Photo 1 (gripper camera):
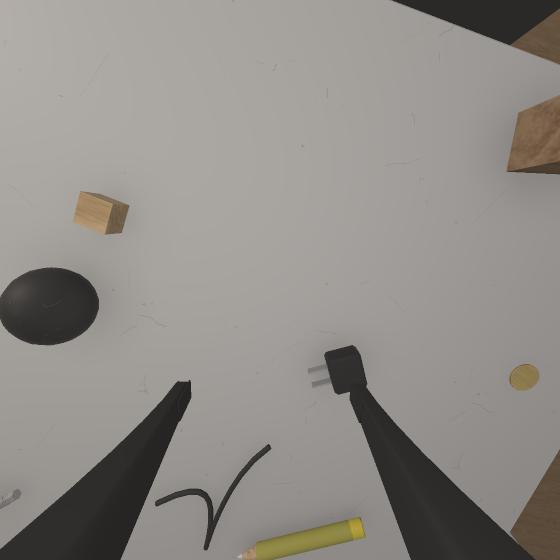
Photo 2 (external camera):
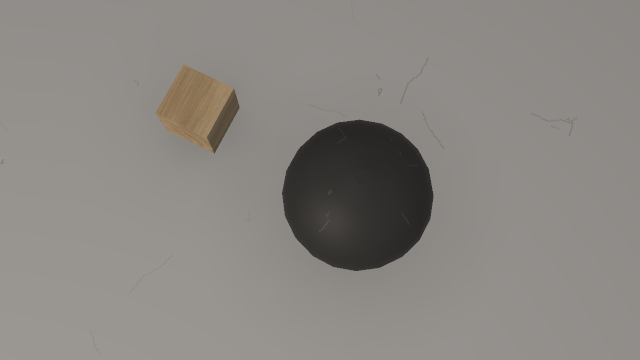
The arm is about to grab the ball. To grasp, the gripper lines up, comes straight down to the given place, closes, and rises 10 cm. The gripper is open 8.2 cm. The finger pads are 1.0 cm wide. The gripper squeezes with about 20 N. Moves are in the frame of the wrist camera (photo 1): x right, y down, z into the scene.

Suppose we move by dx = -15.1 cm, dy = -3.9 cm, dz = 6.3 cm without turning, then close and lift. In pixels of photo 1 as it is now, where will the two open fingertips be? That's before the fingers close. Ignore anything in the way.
(15, 302) and (127, 304)

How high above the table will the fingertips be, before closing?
0.8 cm

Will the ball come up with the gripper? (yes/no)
yes

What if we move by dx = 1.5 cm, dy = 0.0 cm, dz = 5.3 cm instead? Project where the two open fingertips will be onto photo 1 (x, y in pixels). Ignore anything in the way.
(237, 359) and (353, 360)

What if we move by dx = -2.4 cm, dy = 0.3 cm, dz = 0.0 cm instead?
(145, 395) and (304, 397)
